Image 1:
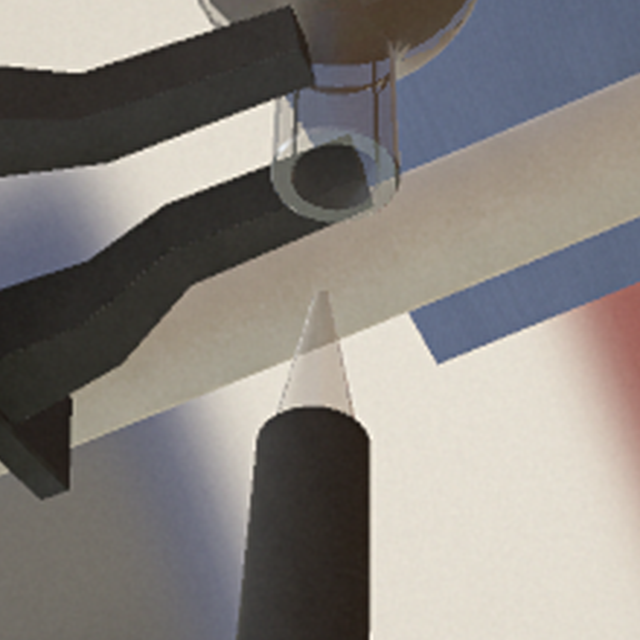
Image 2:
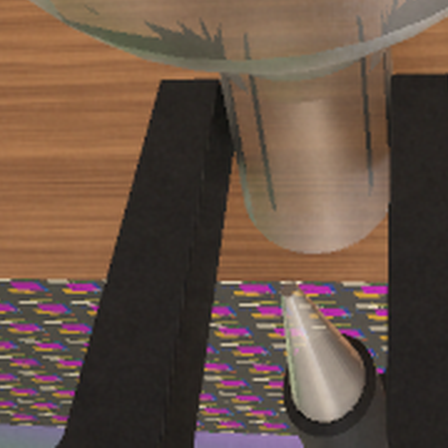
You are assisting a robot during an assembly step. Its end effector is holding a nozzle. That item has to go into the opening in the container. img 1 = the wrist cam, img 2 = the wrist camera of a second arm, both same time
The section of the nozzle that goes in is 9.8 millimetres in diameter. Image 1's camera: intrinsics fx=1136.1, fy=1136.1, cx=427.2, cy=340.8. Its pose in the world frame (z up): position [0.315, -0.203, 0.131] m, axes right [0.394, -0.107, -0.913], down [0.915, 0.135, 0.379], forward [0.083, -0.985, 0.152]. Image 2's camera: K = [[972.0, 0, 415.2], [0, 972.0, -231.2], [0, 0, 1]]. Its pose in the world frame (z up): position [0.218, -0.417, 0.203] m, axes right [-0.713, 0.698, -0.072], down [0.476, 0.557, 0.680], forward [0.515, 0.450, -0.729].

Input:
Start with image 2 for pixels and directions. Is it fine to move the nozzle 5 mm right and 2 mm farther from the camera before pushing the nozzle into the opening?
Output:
Not yet. Tilt the nozzle's rear end 7° left, pivoting on its leading end. Then make that move, and slide it straight in.
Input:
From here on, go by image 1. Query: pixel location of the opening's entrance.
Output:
(335, 178)
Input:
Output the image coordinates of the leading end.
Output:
(321, 296)
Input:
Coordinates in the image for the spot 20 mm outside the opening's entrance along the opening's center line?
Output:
(335, 292)
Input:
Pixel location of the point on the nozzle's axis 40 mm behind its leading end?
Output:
(307, 559)
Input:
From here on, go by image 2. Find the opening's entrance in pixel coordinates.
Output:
(320, 181)
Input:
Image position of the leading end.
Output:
(288, 288)
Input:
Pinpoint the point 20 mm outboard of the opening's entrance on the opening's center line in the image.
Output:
(332, 277)
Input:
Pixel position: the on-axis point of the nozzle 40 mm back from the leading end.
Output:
(350, 431)
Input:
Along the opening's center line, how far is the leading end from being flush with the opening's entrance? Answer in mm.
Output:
16 mm
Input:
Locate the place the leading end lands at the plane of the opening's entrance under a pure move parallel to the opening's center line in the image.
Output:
(275, 211)
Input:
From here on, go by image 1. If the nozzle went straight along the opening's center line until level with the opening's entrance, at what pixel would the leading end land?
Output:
(323, 208)
